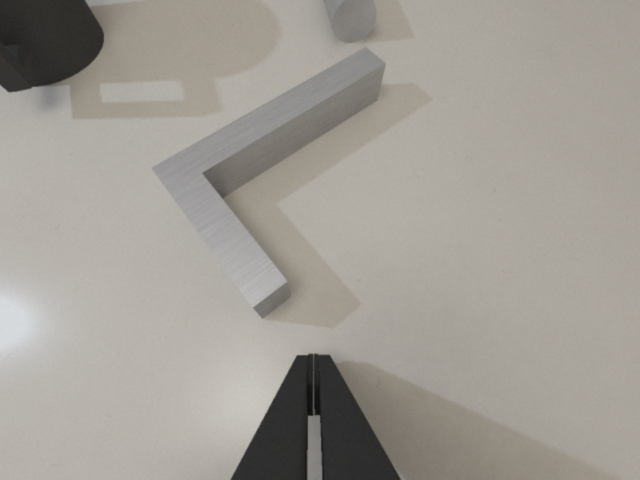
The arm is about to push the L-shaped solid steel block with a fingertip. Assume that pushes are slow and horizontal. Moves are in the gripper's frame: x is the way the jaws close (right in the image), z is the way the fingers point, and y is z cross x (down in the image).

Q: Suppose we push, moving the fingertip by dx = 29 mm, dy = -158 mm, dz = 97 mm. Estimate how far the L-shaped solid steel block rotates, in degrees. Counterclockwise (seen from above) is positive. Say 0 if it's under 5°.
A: 16

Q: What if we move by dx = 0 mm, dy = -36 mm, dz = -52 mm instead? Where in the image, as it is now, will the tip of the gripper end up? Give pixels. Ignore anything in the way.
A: [313, 344]

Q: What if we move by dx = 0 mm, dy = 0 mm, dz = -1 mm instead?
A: [313, 368]

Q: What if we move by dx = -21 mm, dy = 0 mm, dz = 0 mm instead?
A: [262, 368]

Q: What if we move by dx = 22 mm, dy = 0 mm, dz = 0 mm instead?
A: [366, 366]
